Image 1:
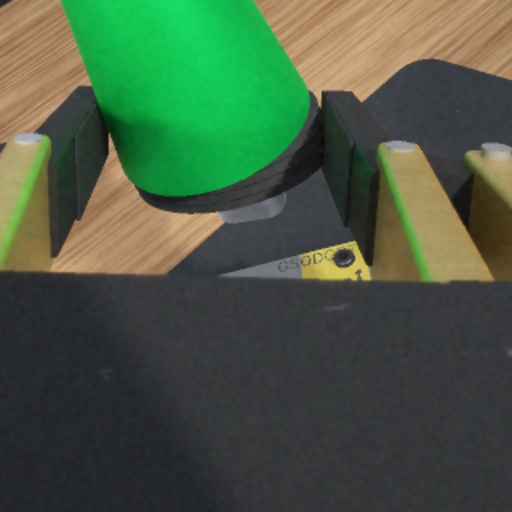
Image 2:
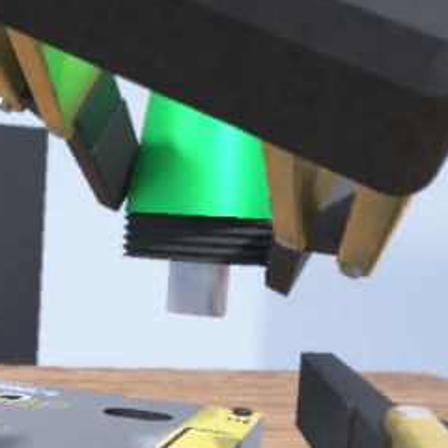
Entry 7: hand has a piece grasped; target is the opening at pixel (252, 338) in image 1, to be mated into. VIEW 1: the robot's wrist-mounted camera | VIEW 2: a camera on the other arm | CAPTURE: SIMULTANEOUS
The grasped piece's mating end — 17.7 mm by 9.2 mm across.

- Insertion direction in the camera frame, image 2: [-0.06, 0.98, 0.17]
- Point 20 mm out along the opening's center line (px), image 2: (142, 343)
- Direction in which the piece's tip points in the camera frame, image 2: [-0.05, 0.98, 0.18]
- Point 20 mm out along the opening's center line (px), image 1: (224, 288)
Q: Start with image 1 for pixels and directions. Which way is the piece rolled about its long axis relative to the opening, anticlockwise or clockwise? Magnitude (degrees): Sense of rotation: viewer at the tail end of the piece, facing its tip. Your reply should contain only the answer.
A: Clockwise, 8°
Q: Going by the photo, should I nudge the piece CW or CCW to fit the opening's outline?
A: Nudge it 8° CCW.
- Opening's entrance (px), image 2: (137, 414)
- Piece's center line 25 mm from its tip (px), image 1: (215, 131)
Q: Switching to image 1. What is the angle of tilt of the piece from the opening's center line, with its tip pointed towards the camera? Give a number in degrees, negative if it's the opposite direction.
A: -1
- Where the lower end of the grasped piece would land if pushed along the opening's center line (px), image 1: (288, 280)
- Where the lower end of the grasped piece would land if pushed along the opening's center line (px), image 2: (187, 409)
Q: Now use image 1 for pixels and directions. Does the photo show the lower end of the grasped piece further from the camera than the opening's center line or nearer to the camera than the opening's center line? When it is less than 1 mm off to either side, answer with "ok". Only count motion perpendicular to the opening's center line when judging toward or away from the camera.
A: Further
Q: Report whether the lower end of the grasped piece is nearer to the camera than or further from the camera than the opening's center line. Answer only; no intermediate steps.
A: Further
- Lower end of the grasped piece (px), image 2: (195, 313)
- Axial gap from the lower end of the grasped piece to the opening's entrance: 0.0280 m
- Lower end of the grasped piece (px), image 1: (252, 207)
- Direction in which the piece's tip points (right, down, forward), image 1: [0.37, 0.74, 0.56]
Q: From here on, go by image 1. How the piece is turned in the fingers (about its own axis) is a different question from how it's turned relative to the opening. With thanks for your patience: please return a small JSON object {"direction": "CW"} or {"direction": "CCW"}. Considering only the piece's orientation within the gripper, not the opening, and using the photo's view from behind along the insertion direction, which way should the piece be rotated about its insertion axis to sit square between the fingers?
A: {"direction": "CCW"}
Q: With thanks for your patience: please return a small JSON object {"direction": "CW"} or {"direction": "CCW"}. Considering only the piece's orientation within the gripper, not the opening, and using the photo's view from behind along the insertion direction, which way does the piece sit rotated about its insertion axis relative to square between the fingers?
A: {"direction": "CW"}
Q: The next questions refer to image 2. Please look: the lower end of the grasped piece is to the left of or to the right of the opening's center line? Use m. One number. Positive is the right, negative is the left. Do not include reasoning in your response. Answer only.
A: 0.0141
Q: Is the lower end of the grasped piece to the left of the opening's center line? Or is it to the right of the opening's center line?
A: Right
